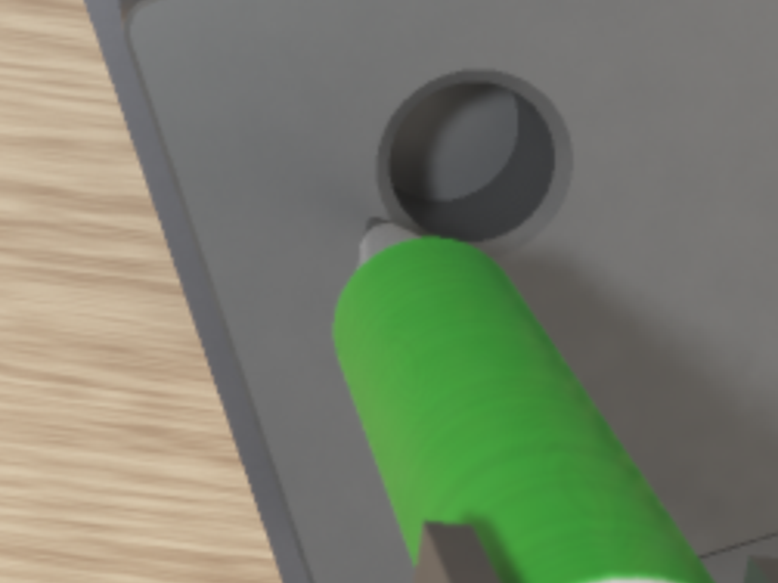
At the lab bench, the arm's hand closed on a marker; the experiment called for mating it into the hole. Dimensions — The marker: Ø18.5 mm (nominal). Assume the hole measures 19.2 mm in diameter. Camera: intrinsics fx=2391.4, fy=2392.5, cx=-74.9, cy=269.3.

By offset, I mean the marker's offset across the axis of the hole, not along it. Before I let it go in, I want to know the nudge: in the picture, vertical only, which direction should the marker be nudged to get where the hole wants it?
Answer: Up

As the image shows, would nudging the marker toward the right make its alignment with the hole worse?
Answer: No

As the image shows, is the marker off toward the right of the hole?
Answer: No

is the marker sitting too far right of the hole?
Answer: no
